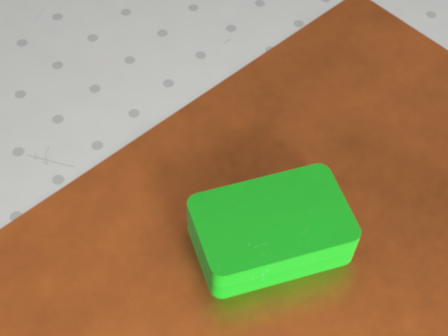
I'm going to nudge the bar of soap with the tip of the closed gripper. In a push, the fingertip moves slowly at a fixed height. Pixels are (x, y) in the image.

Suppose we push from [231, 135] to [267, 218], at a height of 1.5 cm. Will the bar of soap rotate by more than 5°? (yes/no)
no
